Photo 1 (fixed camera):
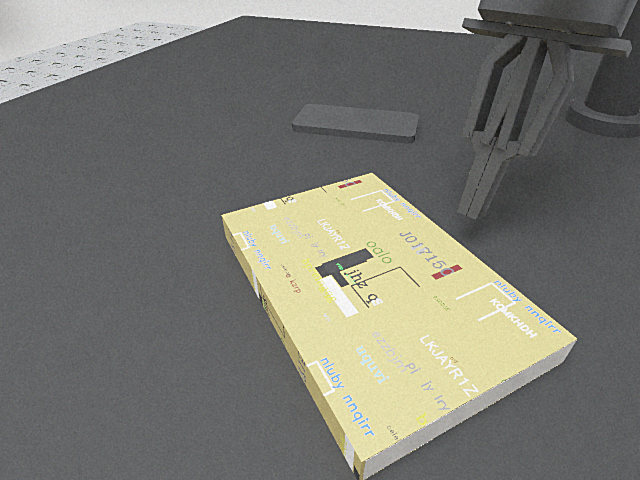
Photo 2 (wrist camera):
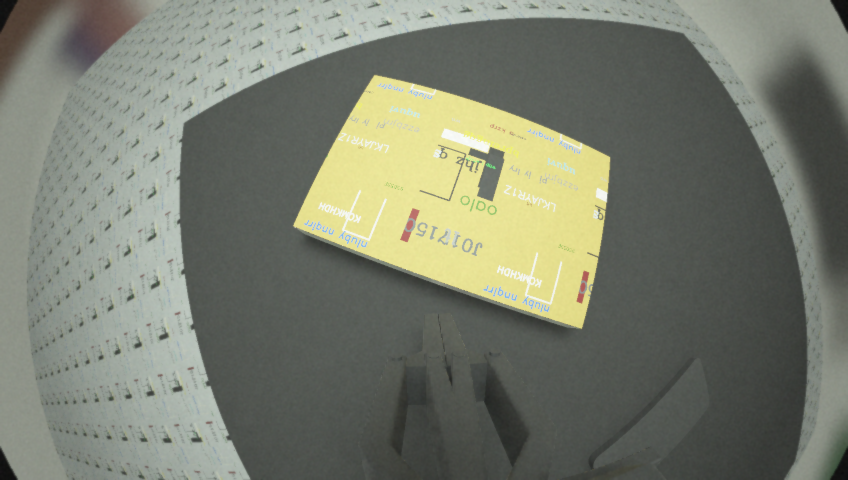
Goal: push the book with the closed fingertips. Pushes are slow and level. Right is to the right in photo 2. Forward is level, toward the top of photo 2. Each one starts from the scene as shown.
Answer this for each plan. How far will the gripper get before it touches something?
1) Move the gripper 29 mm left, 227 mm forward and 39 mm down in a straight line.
About 28 mm
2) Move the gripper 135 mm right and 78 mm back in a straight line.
All the way
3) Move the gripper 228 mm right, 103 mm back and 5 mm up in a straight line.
All the way
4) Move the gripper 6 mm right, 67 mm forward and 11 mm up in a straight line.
All the way
